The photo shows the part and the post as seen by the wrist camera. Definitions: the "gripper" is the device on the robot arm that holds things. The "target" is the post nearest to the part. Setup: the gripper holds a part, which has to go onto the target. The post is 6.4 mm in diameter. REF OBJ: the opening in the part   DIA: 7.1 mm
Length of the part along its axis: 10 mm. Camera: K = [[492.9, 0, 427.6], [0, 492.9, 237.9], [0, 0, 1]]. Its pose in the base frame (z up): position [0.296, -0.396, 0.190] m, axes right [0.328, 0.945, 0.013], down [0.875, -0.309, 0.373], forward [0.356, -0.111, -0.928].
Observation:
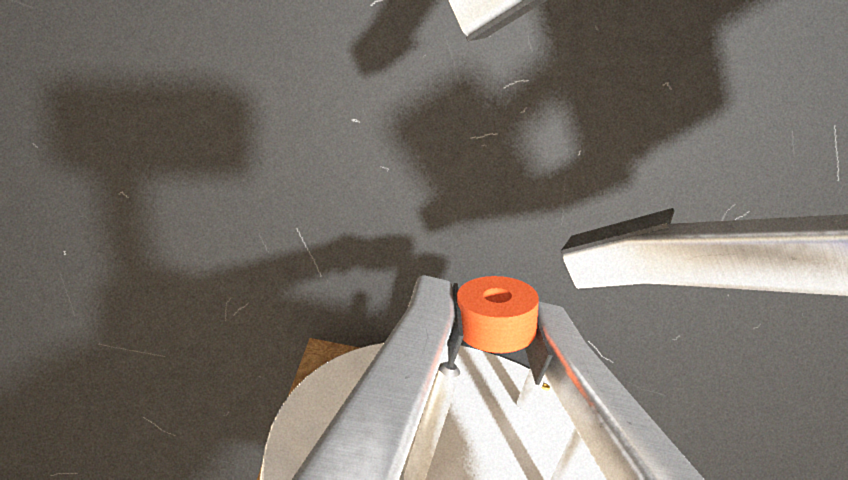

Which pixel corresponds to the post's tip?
[450, 365]

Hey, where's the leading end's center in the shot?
[496, 329]

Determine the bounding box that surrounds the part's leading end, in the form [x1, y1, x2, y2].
[457, 308, 535, 353]

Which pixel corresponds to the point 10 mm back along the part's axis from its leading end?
[497, 295]

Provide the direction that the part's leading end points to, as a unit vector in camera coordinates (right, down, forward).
[0.03, 0.91, 0.41]

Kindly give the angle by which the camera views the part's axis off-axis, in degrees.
56

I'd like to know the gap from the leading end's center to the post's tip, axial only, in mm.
15

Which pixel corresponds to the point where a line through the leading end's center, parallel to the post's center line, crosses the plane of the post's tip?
[479, 376]

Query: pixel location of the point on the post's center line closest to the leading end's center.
[465, 318]

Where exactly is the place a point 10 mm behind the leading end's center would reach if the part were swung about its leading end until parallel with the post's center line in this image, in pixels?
[508, 296]

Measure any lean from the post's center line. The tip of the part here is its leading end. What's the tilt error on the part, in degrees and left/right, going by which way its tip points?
14° right

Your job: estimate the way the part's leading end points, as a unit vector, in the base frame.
[0.95, -0.30, -0.04]

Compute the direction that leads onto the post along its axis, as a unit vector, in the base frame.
[0.84, -0.55, 0.00]

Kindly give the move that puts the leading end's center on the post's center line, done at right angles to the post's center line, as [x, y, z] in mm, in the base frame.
[-4.4, -6.7, -2.3]

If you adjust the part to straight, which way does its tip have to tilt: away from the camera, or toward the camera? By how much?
Toward the camera, 6 degrees

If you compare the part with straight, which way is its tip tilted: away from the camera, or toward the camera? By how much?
Away from the camera, 6 degrees

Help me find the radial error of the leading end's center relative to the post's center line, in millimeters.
8
